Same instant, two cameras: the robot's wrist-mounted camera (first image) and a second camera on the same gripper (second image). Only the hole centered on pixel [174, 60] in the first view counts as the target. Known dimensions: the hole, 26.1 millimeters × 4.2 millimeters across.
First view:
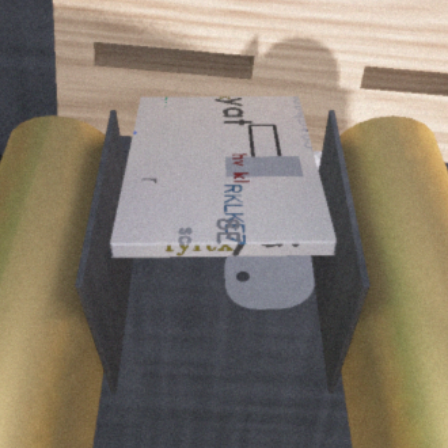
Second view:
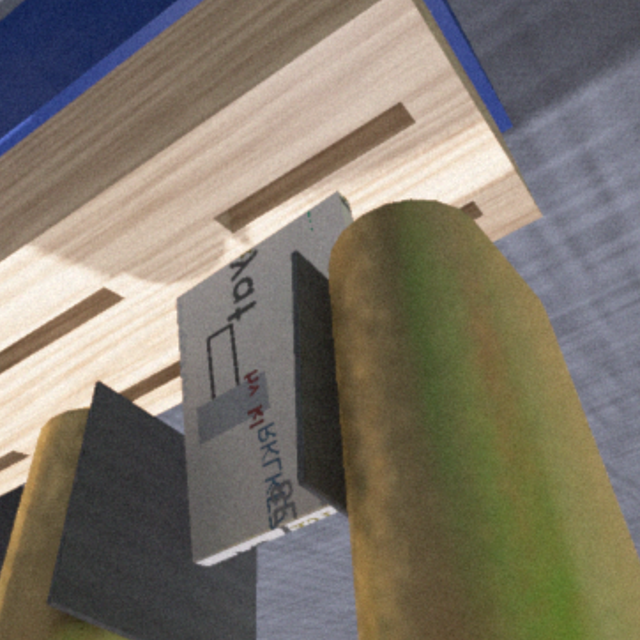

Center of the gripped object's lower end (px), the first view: (219, 101)
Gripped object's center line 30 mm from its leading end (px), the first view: (223, 237)
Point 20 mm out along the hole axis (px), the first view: (163, 115)
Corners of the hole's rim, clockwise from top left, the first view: (93, 41), (254, 55), (251, 79), (94, 65)
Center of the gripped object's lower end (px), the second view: (256, 250)
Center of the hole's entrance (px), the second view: (310, 172)
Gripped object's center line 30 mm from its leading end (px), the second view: (295, 502)
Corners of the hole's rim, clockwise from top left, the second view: (212, 218), (400, 101), (416, 122), (232, 233)
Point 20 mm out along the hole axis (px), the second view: (352, 312)
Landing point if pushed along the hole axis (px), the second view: (244, 194)
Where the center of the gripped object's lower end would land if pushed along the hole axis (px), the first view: (220, 80)
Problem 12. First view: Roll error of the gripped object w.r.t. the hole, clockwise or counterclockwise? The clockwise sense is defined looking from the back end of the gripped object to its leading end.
Counterclockwise
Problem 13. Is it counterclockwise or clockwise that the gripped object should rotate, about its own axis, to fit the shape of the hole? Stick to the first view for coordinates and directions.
Clockwise
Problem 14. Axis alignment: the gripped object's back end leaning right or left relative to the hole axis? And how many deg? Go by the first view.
Right, 1°
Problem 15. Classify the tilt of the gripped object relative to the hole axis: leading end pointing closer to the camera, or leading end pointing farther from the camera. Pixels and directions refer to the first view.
Closer
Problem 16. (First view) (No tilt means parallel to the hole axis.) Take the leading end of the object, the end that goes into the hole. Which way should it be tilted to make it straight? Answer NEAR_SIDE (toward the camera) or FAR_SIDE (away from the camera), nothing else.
FAR_SIDE
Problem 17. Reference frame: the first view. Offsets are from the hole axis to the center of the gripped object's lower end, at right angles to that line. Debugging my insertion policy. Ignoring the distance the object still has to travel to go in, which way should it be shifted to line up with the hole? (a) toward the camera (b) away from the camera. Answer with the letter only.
a
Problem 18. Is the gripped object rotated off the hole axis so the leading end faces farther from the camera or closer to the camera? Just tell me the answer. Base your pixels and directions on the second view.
Farther
